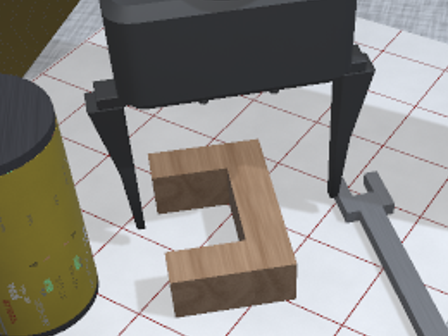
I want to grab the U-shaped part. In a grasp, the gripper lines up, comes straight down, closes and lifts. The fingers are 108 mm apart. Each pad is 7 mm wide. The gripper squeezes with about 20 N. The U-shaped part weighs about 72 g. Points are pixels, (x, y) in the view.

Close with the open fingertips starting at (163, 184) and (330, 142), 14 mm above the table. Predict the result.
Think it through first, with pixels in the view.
Way in: a finger hits the U-shaped part at (159, 164).
Answer: A finger hits the U-shaped part on the way in.
